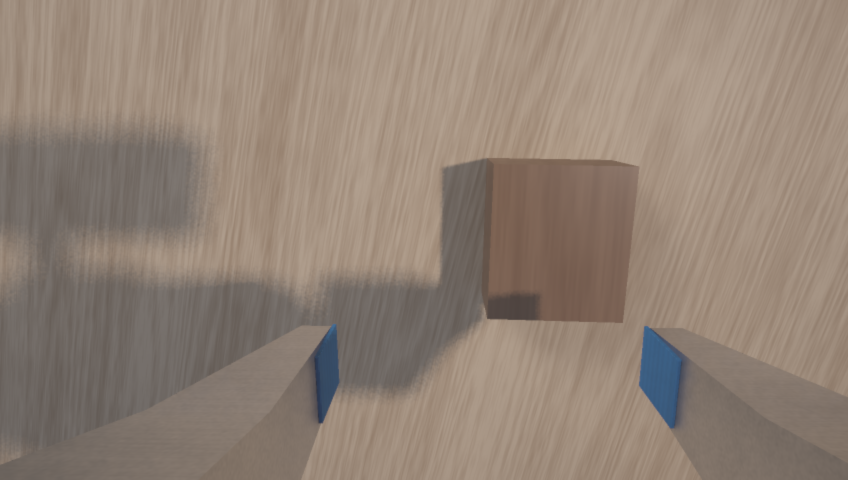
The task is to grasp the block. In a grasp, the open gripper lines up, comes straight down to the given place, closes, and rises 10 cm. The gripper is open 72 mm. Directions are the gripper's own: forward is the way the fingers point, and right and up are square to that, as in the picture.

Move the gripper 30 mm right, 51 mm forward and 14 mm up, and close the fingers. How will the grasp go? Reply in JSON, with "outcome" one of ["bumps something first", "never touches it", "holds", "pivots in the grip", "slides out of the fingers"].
{"outcome": "holds"}

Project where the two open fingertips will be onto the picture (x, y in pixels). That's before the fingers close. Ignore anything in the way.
[456, 247] and [679, 247]
